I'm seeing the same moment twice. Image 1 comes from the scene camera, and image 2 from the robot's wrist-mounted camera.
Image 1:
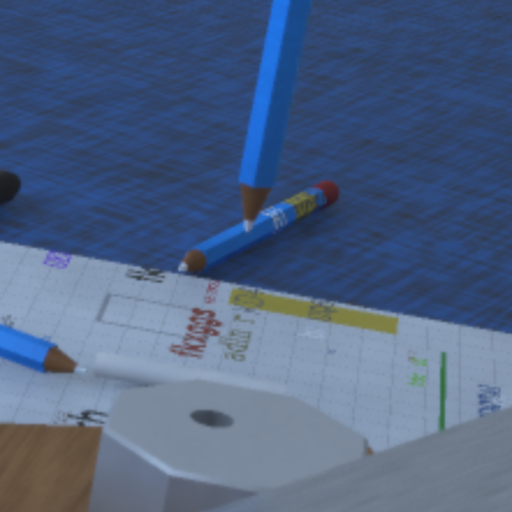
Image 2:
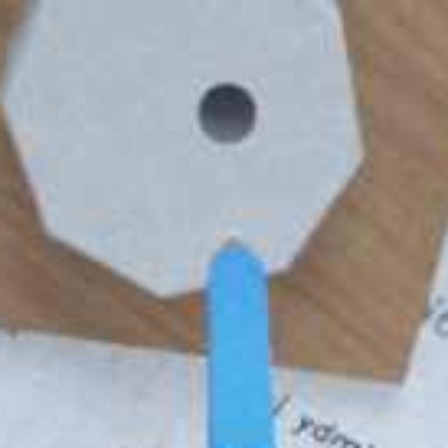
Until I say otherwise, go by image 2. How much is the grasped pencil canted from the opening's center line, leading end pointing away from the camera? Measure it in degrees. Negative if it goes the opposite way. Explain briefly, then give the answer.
If it were straight, the grasped pencil would be seen about 26° from end-on
It's seen about 26° from end-on
Its rear end leans 26 - 26 = 0°
So: 0
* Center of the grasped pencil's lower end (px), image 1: [247, 231]
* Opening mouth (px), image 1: [212, 418]
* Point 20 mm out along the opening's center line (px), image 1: [226, 348]
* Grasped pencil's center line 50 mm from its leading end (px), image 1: [285, 36]
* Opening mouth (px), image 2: [227, 114]
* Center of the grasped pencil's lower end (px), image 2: [233, 235]
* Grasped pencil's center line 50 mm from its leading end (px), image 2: [239, 396]
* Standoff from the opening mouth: 51.9 mm
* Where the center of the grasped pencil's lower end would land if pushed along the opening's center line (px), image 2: [228, 110]
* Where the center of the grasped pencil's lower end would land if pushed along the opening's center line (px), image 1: [209, 418]
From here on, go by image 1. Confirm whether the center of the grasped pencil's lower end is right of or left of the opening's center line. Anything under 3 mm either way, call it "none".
none
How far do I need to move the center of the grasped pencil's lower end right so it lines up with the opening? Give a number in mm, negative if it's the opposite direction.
0.8
